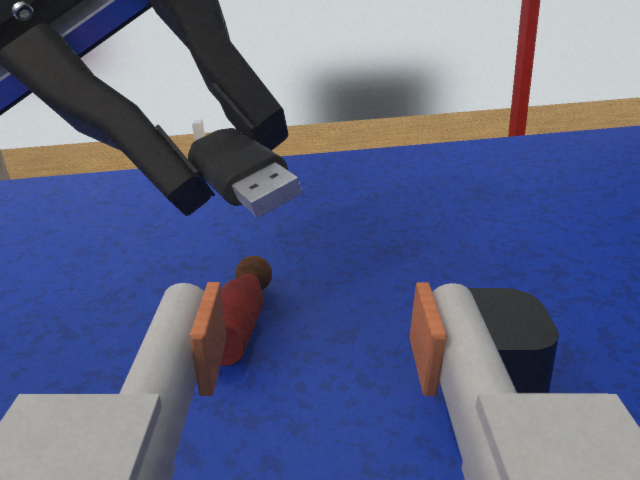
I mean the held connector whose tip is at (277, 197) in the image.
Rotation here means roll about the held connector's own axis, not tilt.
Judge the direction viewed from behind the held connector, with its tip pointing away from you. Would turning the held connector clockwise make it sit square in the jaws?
yes

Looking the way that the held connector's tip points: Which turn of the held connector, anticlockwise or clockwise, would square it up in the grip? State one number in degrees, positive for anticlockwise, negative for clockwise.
-12

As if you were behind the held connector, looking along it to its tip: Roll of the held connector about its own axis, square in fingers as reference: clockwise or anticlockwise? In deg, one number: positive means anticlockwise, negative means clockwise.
12
